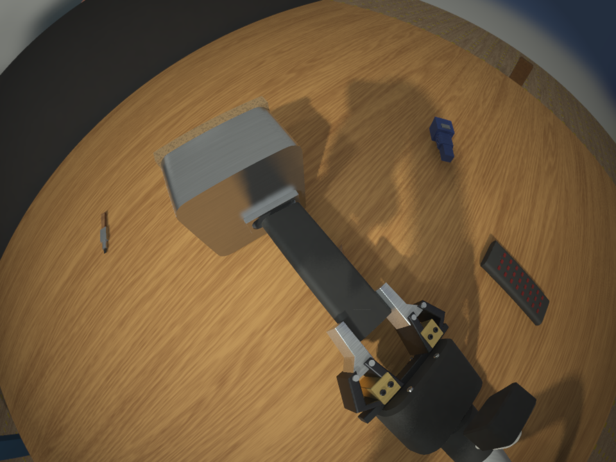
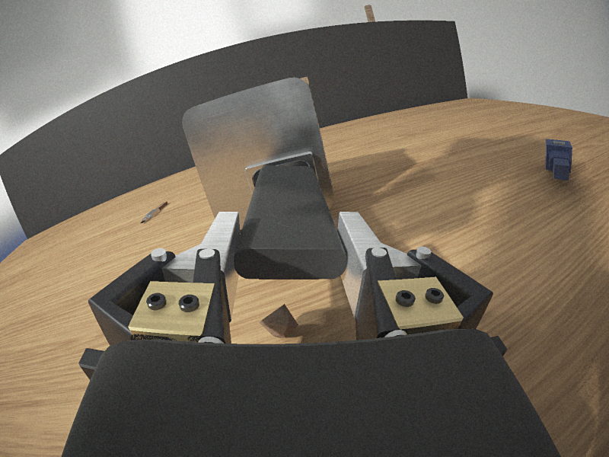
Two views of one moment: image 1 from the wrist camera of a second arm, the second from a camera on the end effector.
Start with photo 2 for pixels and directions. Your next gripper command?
Tilt the held remote control's tail end 4 degrees left and 3 degrees away from the camera, pivoting on its tip. Twist it 16 degrees counterclockwise, as seen from its tail end. Move the held remote control 0.0036 m left and 0.0032 m away from the camera. Then push it straight in.

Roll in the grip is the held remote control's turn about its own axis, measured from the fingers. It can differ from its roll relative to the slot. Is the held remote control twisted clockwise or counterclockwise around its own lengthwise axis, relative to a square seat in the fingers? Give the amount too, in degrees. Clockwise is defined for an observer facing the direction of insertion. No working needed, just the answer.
0 degrees
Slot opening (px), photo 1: (274, 214)
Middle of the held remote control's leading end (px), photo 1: (280, 213)
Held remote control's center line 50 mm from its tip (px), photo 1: (316, 258)
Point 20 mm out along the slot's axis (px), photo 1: (286, 233)
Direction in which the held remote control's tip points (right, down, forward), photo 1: [-0.61, -0.73, 0.32]
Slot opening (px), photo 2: (281, 176)
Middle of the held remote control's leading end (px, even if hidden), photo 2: (287, 174)
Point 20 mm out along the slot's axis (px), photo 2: (278, 185)
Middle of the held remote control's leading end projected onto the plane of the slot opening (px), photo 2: (287, 173)
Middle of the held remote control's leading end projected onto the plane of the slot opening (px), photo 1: (279, 211)
